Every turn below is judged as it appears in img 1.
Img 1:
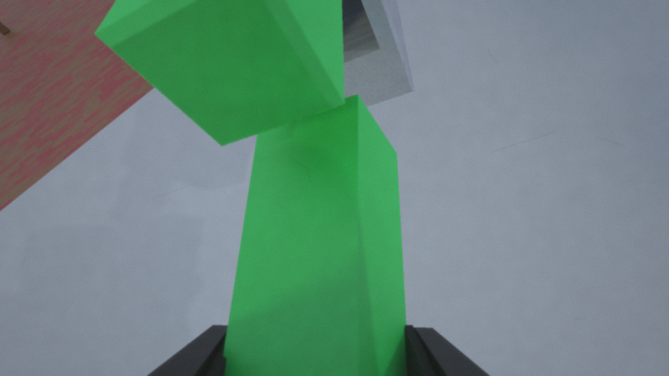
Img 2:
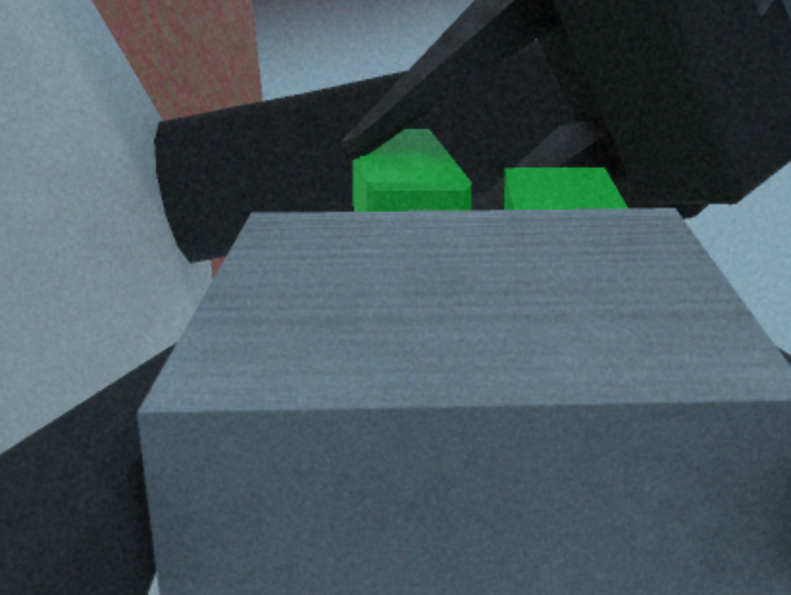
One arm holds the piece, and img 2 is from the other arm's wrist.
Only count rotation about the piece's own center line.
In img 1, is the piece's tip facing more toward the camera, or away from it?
Away
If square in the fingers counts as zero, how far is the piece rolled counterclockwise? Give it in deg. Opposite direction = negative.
29
